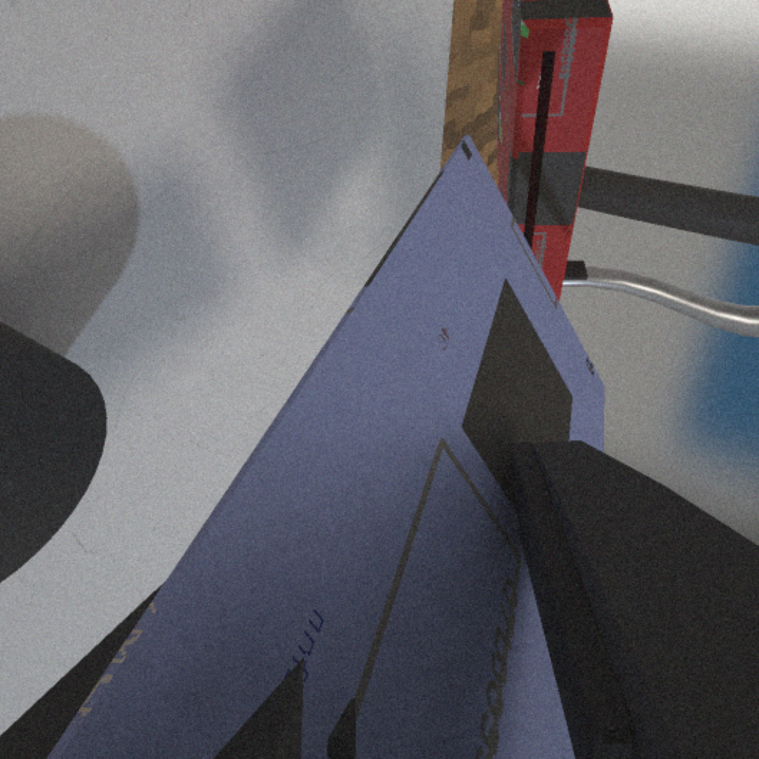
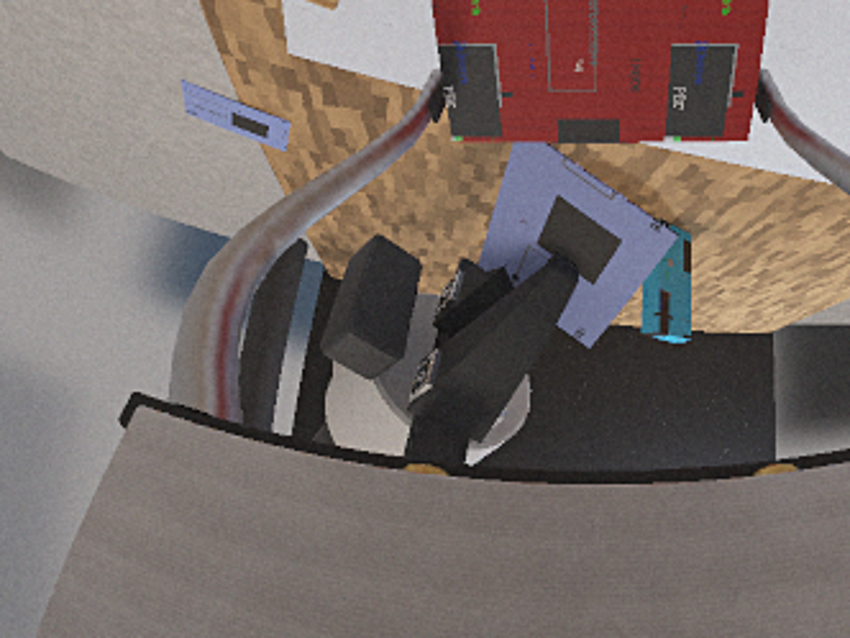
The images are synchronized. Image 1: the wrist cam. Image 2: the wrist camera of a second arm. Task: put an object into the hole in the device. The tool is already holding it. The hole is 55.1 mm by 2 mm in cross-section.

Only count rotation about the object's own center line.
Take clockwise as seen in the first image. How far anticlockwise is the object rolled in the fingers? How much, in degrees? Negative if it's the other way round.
25.9
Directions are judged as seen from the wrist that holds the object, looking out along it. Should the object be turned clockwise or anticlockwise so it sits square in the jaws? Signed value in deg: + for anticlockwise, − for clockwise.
-25.9
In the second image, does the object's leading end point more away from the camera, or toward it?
toward
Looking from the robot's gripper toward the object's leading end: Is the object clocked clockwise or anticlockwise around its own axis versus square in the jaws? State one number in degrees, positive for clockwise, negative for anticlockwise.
-25.9
